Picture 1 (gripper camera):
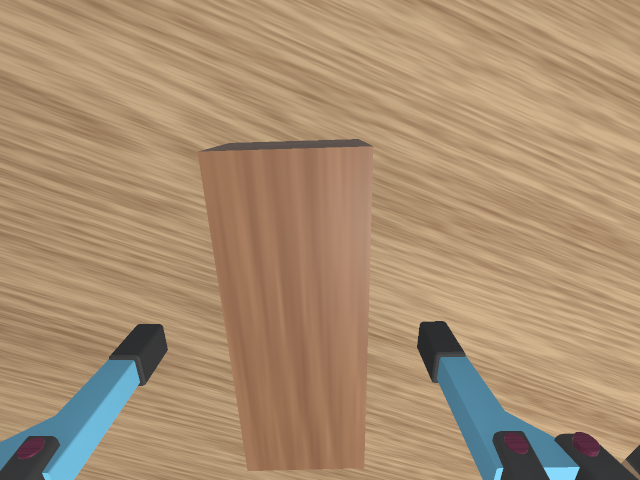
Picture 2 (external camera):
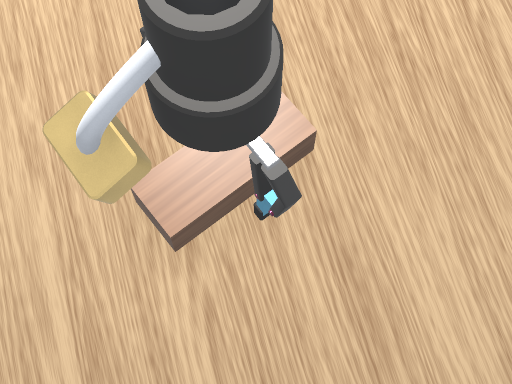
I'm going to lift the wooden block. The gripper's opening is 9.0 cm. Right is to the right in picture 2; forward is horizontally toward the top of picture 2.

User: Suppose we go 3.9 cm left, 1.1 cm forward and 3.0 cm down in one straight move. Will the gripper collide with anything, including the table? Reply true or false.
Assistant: true
